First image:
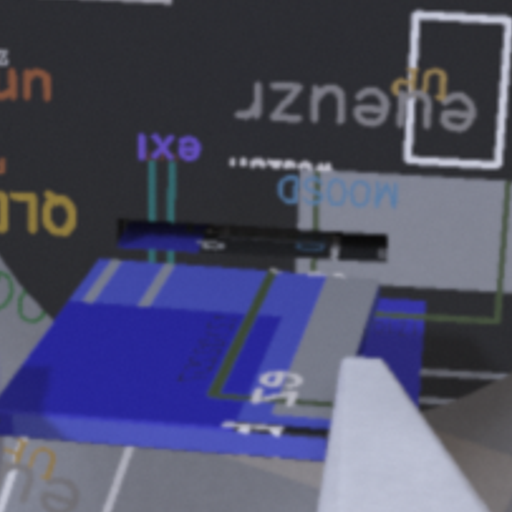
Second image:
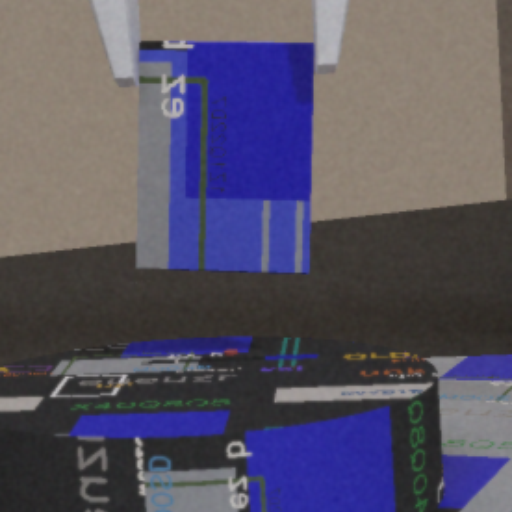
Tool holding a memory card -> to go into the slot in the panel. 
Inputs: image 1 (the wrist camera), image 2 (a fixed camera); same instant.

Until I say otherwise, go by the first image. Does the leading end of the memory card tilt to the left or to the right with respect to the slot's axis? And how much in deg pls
5° right
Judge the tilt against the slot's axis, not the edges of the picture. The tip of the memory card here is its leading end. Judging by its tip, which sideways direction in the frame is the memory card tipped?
Right
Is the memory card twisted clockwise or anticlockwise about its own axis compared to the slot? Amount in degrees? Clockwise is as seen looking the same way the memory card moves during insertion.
1° anticlockwise
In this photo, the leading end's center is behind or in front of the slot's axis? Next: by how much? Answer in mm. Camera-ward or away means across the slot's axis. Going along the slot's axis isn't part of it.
0.9 mm in front
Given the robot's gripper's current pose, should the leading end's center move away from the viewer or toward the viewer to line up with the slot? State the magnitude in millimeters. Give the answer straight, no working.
0.9 mm away
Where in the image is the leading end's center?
[239, 279]
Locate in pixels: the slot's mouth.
[252, 240]
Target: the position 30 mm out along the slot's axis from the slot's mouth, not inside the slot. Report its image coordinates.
[216, 369]
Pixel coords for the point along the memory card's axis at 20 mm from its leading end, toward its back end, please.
[192, 370]
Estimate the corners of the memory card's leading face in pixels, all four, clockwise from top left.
[100, 258], [380, 278], [379, 301], [100, 281]
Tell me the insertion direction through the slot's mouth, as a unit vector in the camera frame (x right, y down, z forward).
[0.02, -0.38, 0.92]
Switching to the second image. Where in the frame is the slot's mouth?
[229, 359]
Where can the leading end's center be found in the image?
[222, 270]
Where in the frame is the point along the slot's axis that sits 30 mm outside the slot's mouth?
[215, 147]
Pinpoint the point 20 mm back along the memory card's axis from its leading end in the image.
[225, 128]
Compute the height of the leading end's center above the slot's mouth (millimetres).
12.8
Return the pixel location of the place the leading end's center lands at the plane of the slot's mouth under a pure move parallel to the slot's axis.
[228, 360]
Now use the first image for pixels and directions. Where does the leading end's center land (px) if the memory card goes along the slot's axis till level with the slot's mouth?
[253, 231]
